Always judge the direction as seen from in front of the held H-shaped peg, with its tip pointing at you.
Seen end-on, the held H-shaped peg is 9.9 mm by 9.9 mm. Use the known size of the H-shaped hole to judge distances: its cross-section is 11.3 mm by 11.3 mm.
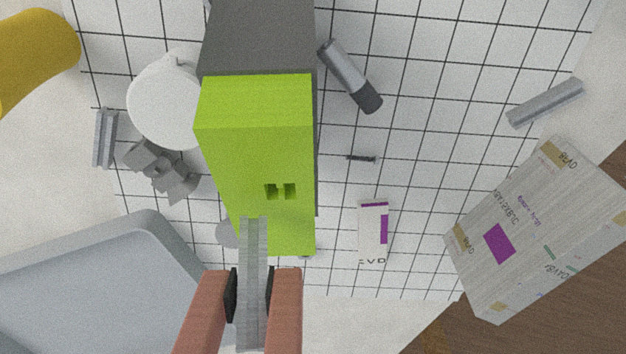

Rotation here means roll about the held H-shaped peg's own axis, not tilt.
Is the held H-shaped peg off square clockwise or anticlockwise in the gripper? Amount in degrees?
Anticlockwise, 11.2 degrees

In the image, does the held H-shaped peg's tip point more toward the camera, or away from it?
Away
